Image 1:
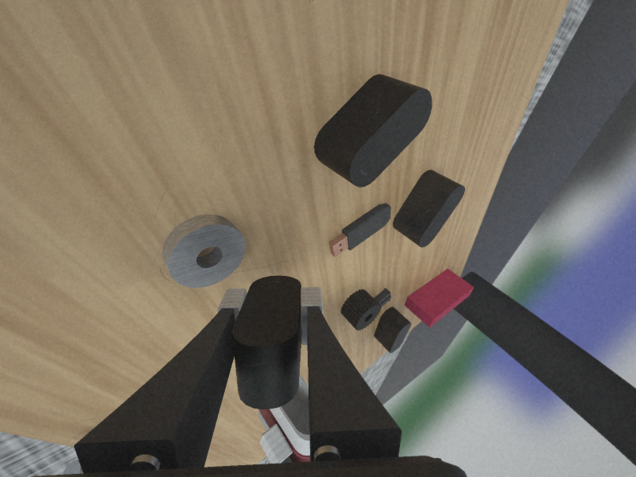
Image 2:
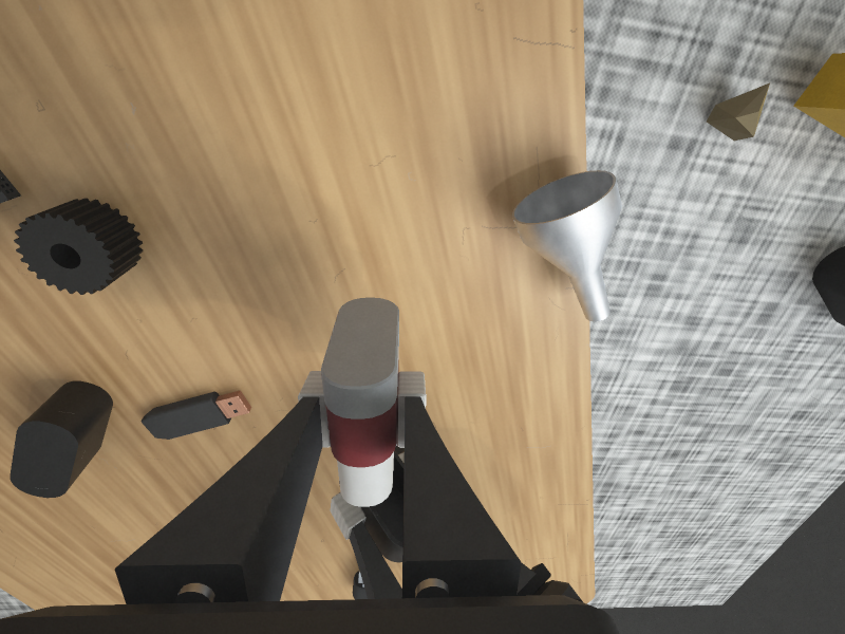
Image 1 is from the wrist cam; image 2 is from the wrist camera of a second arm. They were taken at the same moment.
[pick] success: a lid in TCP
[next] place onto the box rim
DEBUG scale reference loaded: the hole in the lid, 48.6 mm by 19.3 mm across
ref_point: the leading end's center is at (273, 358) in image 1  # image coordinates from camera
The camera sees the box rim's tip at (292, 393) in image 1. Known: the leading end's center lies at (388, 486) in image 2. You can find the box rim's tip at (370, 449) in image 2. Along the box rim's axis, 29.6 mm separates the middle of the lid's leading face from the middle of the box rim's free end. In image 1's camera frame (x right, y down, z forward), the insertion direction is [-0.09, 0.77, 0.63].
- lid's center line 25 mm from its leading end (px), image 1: (271, 307)
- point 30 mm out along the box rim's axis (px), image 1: (294, 361)
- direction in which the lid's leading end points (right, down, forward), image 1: [-0.01, 0.94, 0.33]
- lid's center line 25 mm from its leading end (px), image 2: (381, 504)
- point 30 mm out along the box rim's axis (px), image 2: (372, 500)
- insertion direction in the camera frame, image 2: [0.04, -0.86, -0.51]
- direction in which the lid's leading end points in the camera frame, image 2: [0.21, -0.64, -0.74]
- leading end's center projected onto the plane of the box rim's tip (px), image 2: (387, 436)
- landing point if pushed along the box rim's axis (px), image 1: (274, 389)

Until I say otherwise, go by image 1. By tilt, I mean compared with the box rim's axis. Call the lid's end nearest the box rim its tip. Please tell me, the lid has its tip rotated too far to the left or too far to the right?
Too far to the right.

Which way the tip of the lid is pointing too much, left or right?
It points too much to the right.

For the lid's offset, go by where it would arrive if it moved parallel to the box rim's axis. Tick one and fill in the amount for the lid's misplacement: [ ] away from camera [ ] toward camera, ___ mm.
Away from camera, 2 mm

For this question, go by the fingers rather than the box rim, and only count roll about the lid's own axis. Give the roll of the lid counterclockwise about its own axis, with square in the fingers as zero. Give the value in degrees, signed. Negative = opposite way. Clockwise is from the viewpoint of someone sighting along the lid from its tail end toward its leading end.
-2

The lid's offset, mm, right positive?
-9 mm

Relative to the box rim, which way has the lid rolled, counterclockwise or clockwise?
clockwise

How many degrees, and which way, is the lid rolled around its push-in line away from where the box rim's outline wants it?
39° clockwise.

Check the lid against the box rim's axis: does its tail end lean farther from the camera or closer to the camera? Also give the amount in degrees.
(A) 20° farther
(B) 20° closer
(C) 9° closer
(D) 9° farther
A

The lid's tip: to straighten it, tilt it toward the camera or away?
Away, by 20°.
